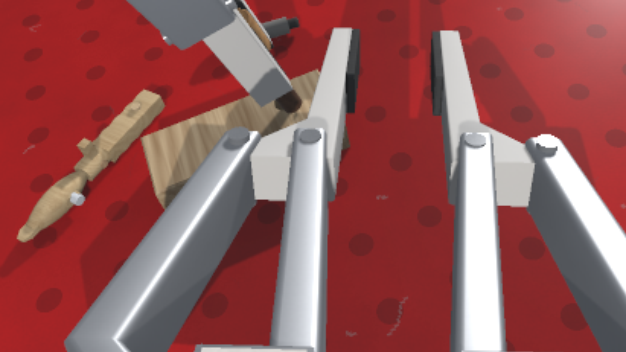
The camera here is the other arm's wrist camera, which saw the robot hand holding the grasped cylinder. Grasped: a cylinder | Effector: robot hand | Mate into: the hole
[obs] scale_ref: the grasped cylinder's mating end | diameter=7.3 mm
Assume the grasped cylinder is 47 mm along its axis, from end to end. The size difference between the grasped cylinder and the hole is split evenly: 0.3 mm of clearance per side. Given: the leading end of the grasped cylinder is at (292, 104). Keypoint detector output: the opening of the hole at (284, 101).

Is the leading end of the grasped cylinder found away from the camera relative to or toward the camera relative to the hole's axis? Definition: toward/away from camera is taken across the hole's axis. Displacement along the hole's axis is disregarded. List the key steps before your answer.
Bottom at (292, 104), hole at (284, 101)
Gap along the axis ≈ 1.0 mm
Pushed straight in, it lands at (293, 106)
Its miss has a component of 6.8 px toward the camera
Scale that way ≈ 2.04 px/mm
Offset = 6.8 / 2.04 = 3.3 mm
So: Toward
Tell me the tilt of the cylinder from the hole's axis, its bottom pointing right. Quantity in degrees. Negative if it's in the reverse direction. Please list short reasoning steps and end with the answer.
Bottom at (292, 104)
10 mm back along its center line: (281, 89)
If it were straight, that would be at (287, 86)
The difference has a component of 6.9 px left
At about 2.89 px/mm, that's 6.9 / 2.89 = 2.4 mm
Its top leans asin(2.4 / 10) = 14° that way, so its bottom points right
So: 14
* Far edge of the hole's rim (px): (282, 94)
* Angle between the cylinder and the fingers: 0°
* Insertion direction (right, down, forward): [0.08, 0.68, 0.73]
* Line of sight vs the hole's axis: 42°
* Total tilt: 14°
